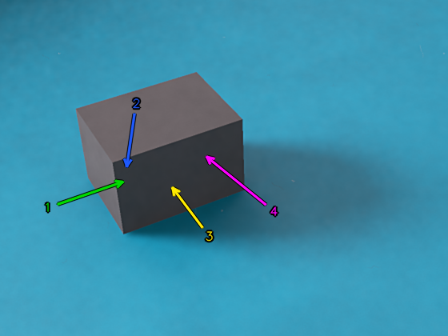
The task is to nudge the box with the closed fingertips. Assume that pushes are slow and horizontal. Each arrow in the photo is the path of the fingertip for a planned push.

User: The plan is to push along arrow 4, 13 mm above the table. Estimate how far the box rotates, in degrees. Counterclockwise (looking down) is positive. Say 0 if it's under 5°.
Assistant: 30
